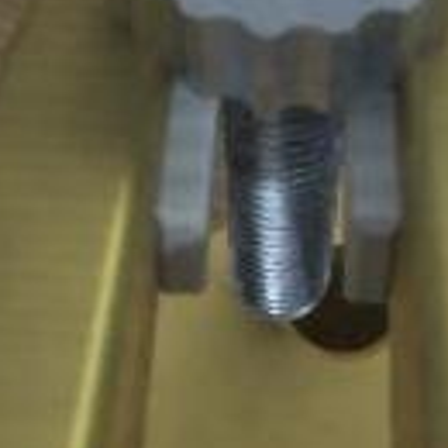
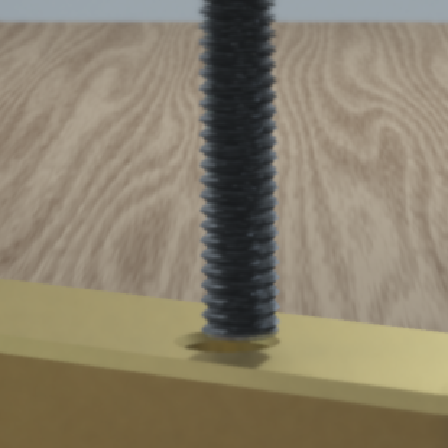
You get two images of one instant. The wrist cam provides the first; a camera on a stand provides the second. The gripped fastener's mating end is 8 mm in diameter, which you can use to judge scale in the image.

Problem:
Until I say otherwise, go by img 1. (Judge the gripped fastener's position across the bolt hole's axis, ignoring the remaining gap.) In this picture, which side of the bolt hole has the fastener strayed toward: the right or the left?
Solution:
It has strayed toward the left.
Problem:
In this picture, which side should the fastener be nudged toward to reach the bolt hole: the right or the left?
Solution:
It should be nudged toward the right.
